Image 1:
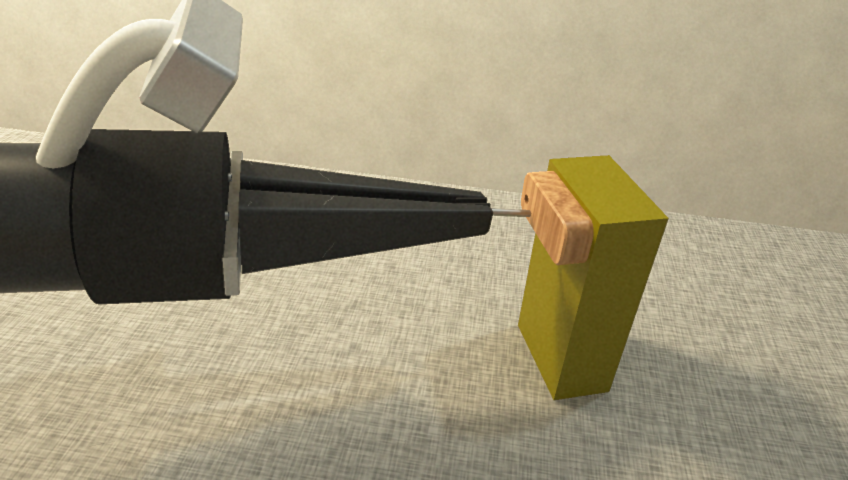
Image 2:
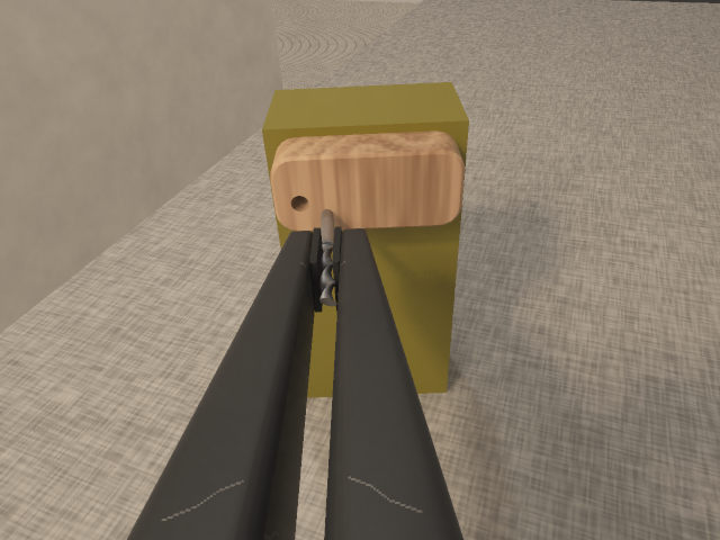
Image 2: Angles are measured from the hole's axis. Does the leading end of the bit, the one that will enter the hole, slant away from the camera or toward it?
away
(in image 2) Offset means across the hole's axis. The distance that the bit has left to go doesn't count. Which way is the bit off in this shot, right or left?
It's off to the right.
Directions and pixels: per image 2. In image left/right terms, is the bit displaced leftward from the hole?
No
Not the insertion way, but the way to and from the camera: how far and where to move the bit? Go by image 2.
2.5 mm closer to the camera
